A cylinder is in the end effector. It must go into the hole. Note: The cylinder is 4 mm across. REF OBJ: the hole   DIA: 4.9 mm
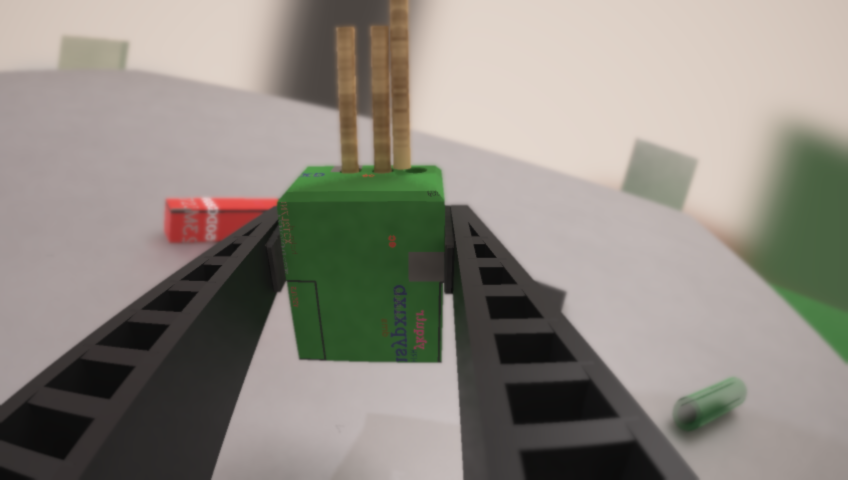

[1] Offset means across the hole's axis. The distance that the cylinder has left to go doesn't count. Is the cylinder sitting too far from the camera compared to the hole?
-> No
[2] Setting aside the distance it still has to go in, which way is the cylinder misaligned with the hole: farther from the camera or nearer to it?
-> Nearer
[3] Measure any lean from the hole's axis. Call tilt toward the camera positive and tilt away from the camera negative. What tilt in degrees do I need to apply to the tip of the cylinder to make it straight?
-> -3°
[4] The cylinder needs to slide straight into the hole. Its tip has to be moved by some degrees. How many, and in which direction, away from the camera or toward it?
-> 3 degrees, away from the camera.
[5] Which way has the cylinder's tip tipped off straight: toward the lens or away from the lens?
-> Toward the lens, by 3°.
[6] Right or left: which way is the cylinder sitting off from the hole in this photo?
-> left
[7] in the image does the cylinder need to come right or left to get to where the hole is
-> right
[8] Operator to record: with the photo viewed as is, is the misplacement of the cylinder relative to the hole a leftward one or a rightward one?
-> Leftward
